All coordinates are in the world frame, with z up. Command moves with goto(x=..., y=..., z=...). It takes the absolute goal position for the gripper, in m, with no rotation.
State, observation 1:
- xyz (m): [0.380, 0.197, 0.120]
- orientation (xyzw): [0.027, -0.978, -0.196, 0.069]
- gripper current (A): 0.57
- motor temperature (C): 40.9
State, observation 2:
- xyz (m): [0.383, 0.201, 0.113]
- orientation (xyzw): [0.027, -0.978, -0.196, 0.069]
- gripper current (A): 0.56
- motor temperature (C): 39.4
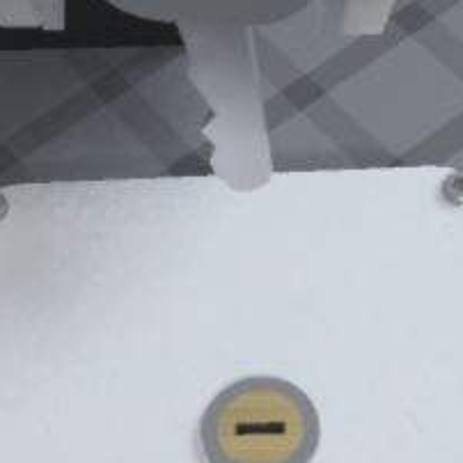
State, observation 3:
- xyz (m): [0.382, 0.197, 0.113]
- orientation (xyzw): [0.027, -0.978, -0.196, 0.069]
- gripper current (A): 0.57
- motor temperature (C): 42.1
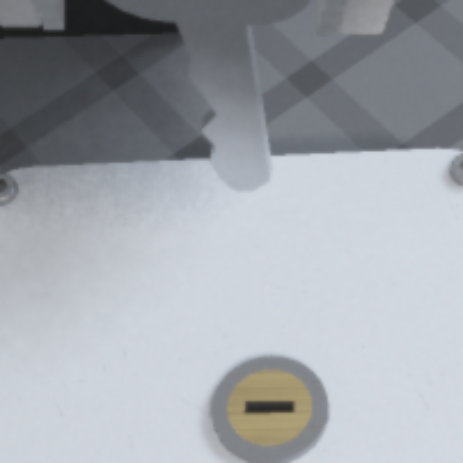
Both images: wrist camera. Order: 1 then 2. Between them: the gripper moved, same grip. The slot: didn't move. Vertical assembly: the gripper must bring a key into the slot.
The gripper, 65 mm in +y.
goto(x=0.382, y=0.262, z=0.113)

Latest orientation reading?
[0.027, -0.978, -0.196, 0.069]

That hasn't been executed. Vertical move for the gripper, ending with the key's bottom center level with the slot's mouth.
goto(x=0.382, y=0.197, z=0.067)
